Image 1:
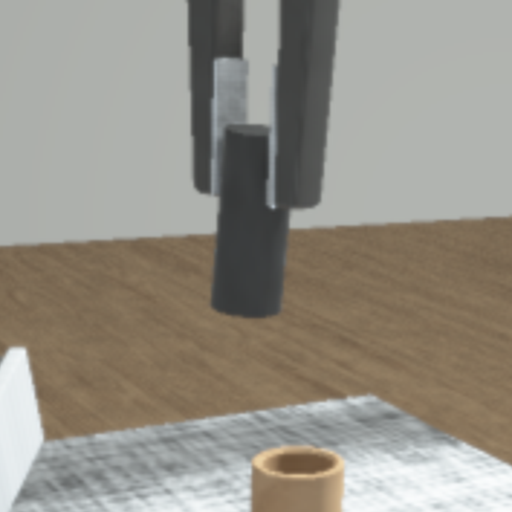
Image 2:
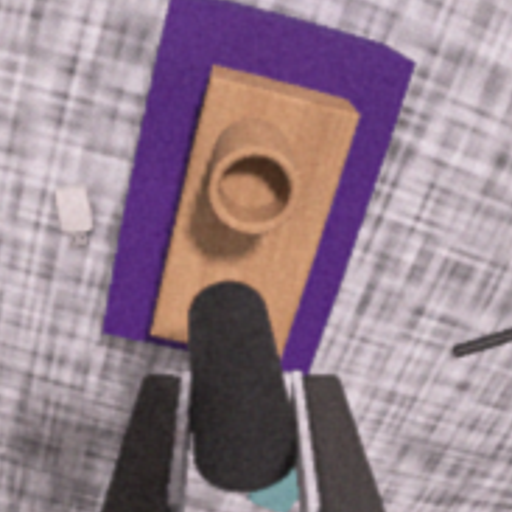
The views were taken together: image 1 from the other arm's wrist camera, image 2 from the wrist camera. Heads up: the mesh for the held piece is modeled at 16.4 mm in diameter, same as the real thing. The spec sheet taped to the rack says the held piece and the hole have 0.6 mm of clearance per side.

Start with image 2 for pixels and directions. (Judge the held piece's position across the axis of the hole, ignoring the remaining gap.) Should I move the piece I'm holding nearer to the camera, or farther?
I should move it nearer.
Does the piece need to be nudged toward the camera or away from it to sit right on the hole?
Toward it
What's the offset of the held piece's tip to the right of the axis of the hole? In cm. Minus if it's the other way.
-0.66
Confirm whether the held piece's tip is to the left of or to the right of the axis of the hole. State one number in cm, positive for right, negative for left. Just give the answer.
-0.66
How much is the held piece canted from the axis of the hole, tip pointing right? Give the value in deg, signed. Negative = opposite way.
-4
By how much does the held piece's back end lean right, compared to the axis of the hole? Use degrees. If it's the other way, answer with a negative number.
+4
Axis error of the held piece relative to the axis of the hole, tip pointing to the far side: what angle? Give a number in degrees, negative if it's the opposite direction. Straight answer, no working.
0
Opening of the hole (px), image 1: x=298, y=461
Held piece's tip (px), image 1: x=246, y=307
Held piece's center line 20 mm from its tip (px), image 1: x=253, y=224
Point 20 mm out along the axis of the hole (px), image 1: x=301, y=381
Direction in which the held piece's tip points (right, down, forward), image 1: [-0.12, 0.97, 0.21]
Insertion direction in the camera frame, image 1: [-0.06, 0.98, 0.17]
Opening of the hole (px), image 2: x=254, y=191
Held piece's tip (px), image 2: x=227, y=316
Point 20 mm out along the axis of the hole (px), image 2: x=257, y=222
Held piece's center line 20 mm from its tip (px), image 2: x=235, y=372
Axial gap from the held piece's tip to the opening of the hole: 3.91 cm
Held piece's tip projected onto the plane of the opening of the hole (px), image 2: x=229, y=240
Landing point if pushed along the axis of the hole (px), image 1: x=241, y=467
